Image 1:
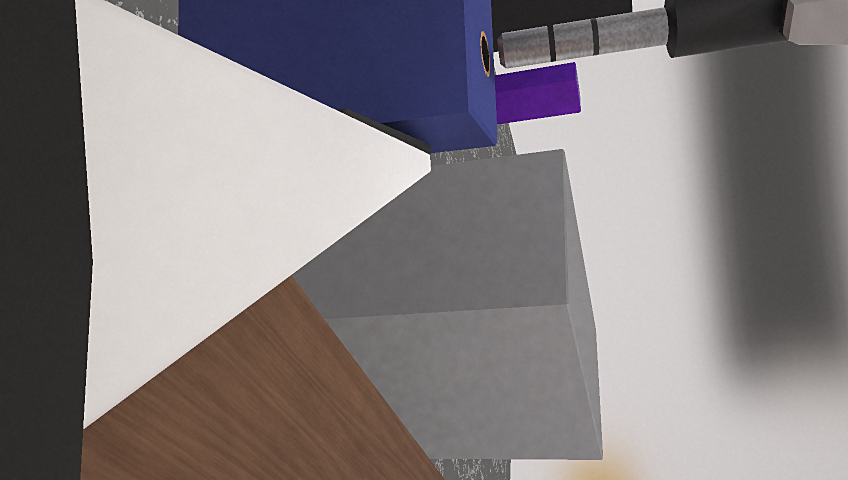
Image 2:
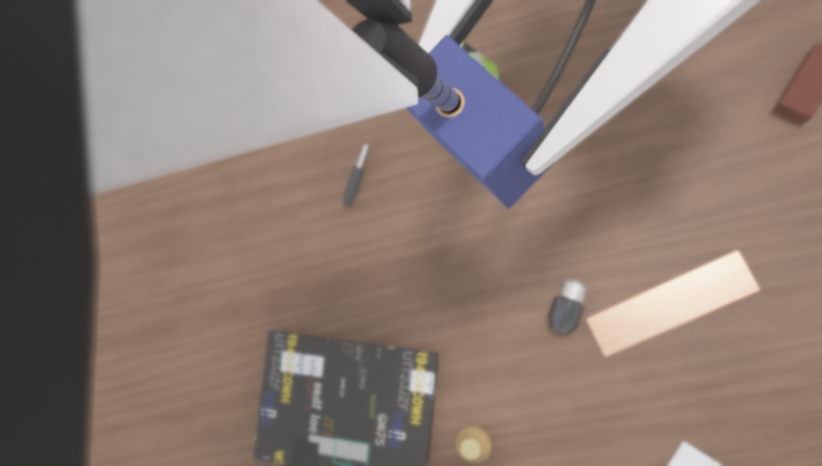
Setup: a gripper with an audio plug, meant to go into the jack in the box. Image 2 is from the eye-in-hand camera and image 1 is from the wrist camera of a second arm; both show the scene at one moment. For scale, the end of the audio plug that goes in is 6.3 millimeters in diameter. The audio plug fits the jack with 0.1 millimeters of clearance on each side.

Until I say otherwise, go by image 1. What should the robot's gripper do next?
Swing the audio plug's rear end 6.8 deg closer to the camera, pivoting on its tip. Then slide it straight in.
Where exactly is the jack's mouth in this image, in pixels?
(485, 54)
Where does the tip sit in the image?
(498, 51)
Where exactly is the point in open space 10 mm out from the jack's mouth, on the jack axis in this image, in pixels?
(539, 45)
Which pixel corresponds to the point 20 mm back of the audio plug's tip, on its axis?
(611, 34)
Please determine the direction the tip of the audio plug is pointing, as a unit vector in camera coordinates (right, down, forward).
[-0.98, 0.10, 0.18]
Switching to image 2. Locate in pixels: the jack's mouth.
(449, 102)
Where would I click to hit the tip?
(447, 99)
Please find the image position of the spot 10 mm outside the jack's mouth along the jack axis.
(441, 91)
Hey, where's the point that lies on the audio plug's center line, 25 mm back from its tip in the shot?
(420, 79)
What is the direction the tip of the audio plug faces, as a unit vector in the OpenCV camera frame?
[0.31, -0.01, 0.95]
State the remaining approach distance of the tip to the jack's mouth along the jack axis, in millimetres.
3 mm
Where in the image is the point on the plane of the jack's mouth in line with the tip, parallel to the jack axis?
(449, 102)
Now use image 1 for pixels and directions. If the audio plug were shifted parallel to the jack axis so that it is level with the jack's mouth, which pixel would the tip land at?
(485, 53)
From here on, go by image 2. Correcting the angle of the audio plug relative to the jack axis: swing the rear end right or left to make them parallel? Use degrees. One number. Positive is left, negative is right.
-2.6
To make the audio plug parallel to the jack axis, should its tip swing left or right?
Left
